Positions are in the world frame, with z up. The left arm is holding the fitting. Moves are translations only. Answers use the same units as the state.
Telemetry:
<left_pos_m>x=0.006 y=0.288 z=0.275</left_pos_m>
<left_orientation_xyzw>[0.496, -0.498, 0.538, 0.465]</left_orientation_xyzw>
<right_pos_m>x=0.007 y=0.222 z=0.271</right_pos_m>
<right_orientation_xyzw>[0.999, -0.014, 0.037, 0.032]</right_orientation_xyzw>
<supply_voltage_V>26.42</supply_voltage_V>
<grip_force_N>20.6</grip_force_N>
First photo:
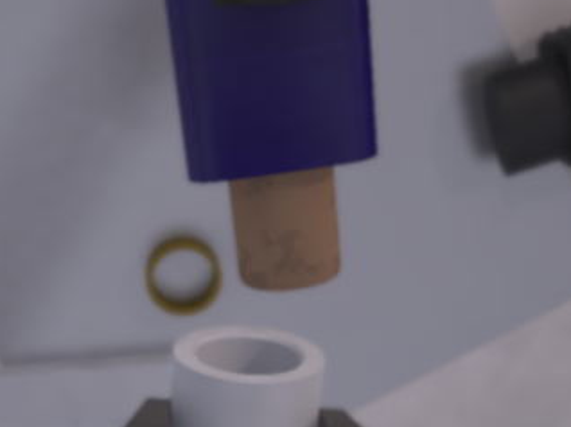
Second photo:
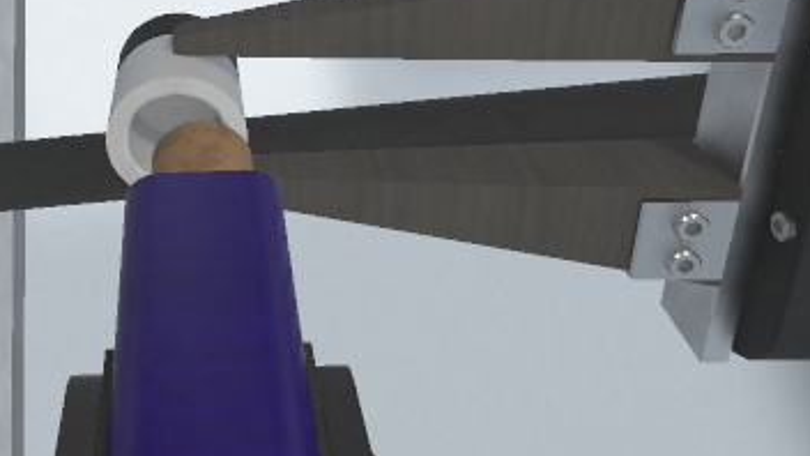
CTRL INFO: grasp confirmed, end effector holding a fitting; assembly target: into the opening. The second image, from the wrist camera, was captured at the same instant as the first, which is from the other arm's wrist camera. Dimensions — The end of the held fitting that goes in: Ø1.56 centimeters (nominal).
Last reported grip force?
20.6 N
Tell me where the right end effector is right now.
x=0.007 y=0.222 z=0.271
